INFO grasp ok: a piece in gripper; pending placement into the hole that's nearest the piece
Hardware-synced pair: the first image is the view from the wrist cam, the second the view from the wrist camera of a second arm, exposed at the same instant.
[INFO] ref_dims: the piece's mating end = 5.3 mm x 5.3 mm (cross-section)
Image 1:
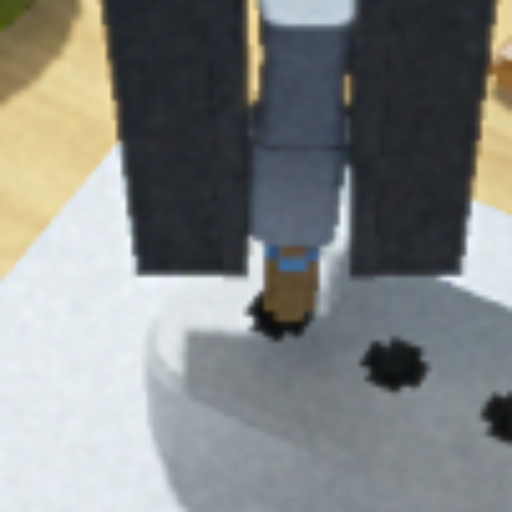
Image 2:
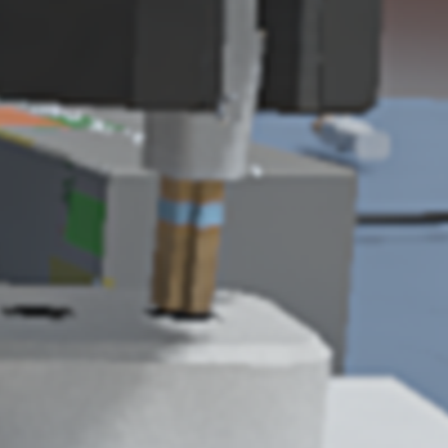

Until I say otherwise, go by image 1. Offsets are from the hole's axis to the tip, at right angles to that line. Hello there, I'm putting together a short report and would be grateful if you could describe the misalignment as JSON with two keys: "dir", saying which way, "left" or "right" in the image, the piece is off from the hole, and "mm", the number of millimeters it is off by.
{"dir": "right", "mm": 1}
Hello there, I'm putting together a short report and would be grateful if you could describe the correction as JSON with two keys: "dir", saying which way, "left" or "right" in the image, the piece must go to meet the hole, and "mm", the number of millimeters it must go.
{"dir": "left", "mm": 1}
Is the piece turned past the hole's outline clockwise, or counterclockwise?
counterclockwise
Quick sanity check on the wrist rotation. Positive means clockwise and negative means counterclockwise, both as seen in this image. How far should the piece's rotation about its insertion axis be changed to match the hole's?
28.2°
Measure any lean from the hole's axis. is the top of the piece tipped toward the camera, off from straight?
no
